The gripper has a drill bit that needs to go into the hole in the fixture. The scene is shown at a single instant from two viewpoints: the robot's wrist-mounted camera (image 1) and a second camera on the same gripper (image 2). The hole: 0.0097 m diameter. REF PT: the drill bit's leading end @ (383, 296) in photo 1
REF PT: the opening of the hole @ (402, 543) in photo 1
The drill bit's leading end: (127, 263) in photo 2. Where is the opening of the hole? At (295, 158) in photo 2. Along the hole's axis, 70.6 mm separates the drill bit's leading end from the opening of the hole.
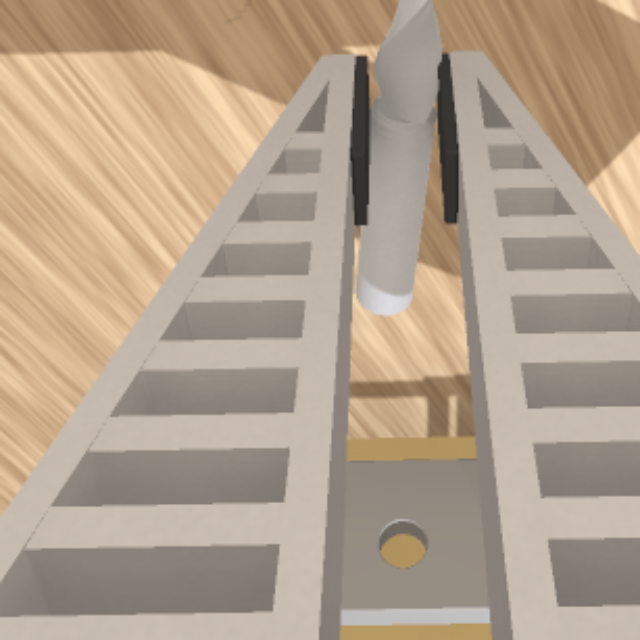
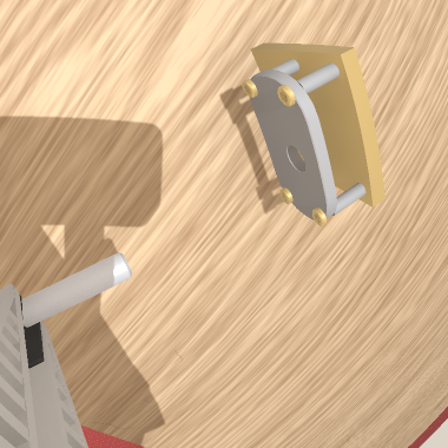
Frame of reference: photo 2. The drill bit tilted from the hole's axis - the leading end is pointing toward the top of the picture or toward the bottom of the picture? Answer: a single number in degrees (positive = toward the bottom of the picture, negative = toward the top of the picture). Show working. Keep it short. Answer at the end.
Leading end at (127, 263)
30 mm back along its center line: (45, 303)
If it were straight, that would be at (49, 307)
The difference has a component of 5.5 px toward the top of the picture
At about 2.99 px/mm, that's 5.5 / 2.99 = 1.8 mm
Its rear end leans asin(1.8 / 30) = 3° that way, so its leading end points toward the bottom of the picture
Answer: 3
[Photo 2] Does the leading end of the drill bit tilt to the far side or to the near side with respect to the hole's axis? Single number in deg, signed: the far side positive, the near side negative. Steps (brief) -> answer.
If it were straight, the drill bit would be seen about 91° from end-on
It's seen about 85° from end-on
Its rear end leans 91 - 85 = 6° to the near side, so its leading end points to the far side
Answer: 6
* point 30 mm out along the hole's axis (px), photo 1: (399, 450)
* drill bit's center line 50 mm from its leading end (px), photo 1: (410, 45)
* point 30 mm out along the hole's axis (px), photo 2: (228, 198)
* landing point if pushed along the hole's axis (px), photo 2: (297, 163)
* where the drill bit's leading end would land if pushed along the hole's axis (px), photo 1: (394, 544)
